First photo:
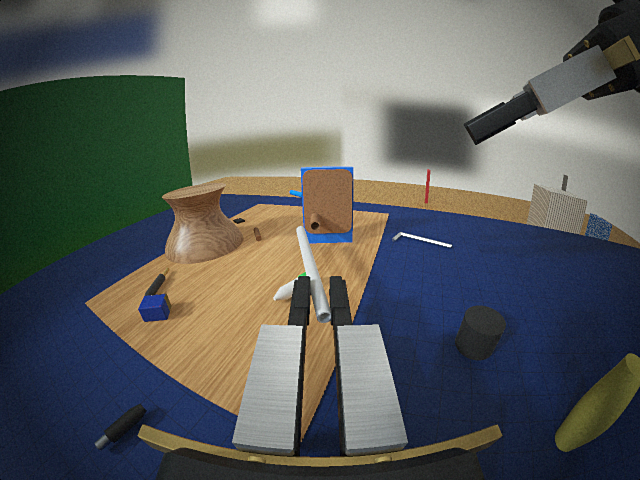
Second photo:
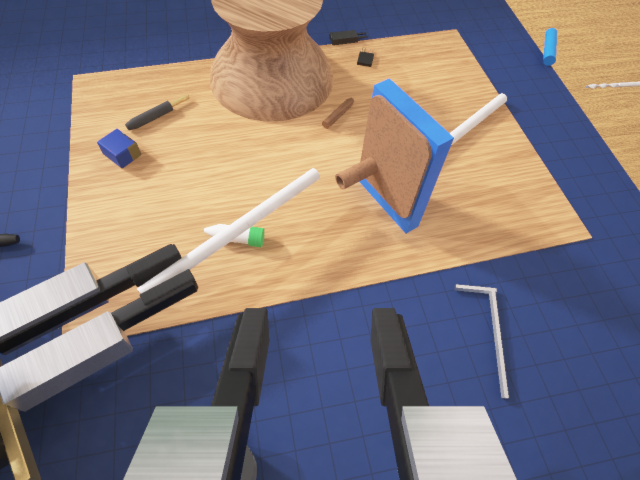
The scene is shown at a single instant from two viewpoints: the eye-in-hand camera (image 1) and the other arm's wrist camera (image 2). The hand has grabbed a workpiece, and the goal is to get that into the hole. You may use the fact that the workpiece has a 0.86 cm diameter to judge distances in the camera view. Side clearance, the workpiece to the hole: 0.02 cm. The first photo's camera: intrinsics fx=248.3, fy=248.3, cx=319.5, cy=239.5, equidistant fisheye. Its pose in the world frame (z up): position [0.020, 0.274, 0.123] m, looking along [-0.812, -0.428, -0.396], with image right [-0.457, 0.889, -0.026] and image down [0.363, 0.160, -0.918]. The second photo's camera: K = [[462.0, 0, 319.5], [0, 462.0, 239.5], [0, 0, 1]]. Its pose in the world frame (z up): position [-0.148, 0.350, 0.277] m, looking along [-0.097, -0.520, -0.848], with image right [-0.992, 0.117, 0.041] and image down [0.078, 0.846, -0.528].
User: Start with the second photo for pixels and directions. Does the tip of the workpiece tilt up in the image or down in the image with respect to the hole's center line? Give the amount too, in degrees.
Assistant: 8 deg up
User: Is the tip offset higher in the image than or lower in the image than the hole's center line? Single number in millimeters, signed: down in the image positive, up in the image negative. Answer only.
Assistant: -12.1
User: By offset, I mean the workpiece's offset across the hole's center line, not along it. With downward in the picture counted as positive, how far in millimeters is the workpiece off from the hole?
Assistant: -12.1 mm
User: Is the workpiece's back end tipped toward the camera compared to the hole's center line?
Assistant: yes
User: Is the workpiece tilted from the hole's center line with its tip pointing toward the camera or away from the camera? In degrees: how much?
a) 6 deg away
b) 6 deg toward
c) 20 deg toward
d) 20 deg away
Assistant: a
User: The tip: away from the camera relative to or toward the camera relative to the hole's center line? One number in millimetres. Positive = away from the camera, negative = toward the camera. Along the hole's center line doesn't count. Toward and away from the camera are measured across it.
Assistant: +8.2
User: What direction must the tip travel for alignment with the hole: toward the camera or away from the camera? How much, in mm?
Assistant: 8.2 mm toward
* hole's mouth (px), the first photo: (315, 226)
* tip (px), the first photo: (300, 230)
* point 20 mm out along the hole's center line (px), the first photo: (314, 233)
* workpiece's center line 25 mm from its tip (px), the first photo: (303, 239)
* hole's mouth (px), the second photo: (340, 181)
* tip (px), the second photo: (315, 173)
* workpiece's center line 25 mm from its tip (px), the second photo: (288, 193)
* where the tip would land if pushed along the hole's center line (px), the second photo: (327, 168)
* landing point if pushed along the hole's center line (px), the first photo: (301, 226)
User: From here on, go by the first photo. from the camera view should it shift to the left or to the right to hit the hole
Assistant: to the right
